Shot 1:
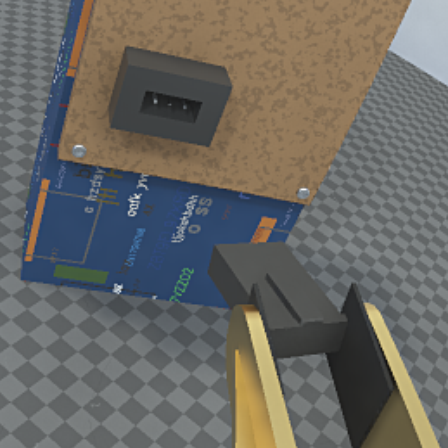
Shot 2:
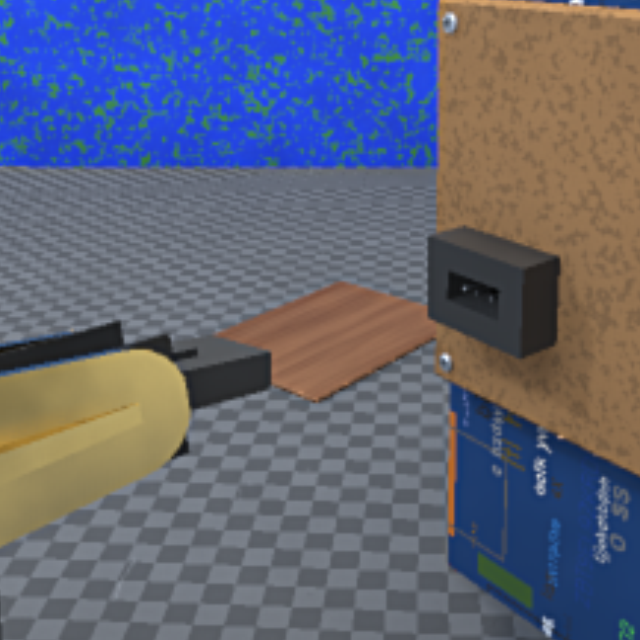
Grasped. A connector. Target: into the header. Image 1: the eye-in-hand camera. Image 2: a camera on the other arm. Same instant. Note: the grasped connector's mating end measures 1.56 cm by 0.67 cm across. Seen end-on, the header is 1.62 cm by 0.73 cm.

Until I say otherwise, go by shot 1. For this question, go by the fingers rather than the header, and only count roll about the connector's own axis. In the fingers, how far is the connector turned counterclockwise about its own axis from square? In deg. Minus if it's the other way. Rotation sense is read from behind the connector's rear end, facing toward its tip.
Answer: -6
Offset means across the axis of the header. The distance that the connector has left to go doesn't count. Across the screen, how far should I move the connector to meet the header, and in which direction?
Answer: 8.8 mm to the left
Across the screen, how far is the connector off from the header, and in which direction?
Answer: 8.8 mm to the right
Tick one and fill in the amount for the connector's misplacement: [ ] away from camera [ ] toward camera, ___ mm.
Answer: Toward camera, 1.8 mm
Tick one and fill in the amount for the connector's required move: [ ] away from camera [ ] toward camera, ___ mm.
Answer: Away from camera, 1.8 mm
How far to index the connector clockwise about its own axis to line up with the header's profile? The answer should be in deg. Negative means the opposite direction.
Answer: 5
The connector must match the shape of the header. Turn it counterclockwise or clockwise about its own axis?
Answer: Clockwise
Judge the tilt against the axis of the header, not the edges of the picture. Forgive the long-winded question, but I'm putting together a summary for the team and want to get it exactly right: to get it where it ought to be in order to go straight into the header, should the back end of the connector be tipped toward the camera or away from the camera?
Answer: Away
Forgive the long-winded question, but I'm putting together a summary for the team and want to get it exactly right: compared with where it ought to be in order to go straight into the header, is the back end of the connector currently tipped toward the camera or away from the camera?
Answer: Toward
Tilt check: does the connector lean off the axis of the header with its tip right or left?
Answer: Left
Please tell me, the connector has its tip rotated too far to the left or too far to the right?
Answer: Too far to the left.
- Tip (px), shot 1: [244, 256]
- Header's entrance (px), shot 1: [170, 107]
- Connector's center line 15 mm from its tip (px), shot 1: [277, 301]
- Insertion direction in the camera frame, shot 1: [-0.03, -0.70, 0.71]
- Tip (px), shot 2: [241, 361]
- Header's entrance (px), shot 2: [472, 295]
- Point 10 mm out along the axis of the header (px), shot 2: [439, 306]
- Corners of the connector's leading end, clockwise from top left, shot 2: [212, 334], [273, 351], [271, 389], [211, 370]
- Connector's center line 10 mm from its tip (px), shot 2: [198, 370]
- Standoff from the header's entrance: 64.2 mm
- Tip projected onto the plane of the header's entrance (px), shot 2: [495, 278]
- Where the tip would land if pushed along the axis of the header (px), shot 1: [200, 94]
